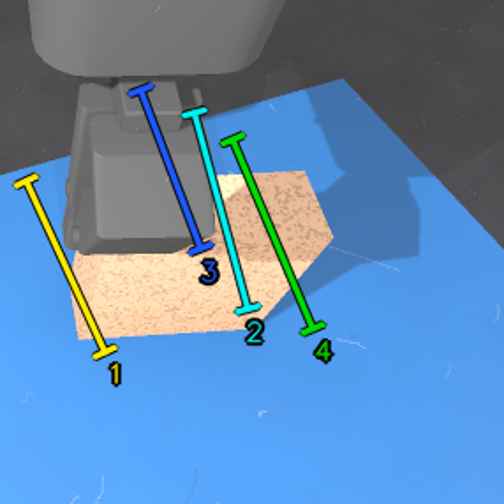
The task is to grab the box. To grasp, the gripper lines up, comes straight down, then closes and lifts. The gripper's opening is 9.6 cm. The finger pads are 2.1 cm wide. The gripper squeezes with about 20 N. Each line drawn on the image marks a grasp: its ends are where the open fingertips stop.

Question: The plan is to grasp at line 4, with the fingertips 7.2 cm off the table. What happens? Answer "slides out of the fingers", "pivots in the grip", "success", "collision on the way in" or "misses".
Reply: success
